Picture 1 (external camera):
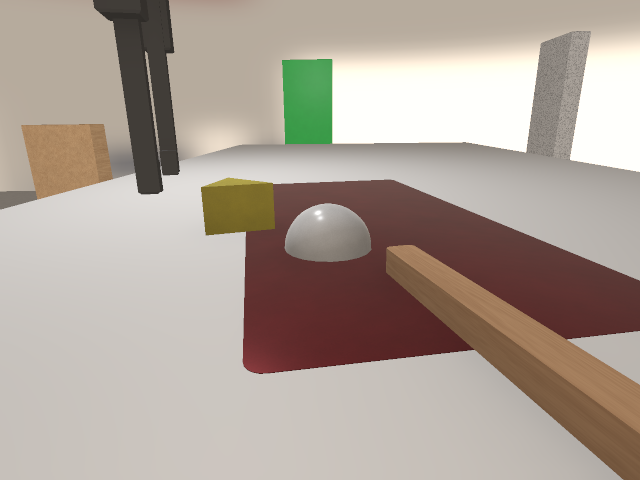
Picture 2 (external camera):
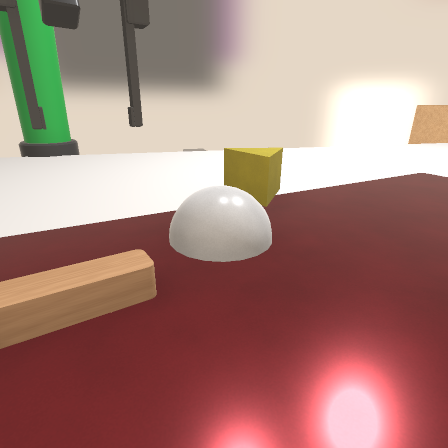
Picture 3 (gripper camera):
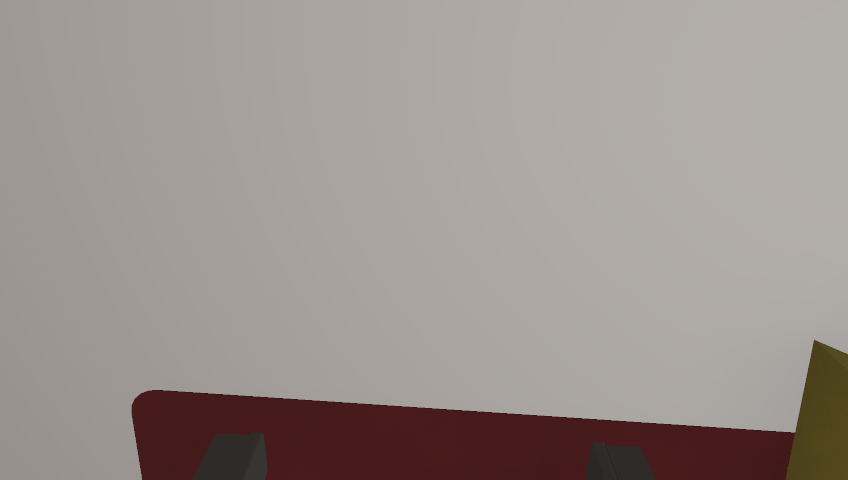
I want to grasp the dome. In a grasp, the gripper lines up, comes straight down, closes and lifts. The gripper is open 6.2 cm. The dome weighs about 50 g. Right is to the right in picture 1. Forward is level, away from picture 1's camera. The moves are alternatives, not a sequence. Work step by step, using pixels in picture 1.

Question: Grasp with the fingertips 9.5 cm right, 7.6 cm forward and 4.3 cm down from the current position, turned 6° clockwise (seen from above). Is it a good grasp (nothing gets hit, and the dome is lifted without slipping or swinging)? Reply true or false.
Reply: Open fingertips: (324, 212) and (335, 232)
Their height above the table: 2.1 cm
Way in: clear.
The fingers overlap it by 1.3 cm from their tips.
They meet a corner or a slope.
That's too steep for friction to hold.
Answer: false

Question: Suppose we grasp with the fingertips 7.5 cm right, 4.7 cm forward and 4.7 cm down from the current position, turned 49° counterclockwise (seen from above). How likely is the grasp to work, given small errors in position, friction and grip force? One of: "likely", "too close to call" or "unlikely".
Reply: Open fingertips: (266, 231) and (341, 243)
Their height above the table: 1.8 cm
Way in: clear.
Between the pads: nothing. They close 0.2 cm to the side of it.
Answer: unlikely

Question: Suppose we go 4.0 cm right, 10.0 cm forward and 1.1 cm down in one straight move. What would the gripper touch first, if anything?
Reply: Path of the gripper's tip: (162, 182) to (261, 176)
Height above the table: 6.4 cm to 5.3 cm
Nothing is in the way.
Answer: Nothing
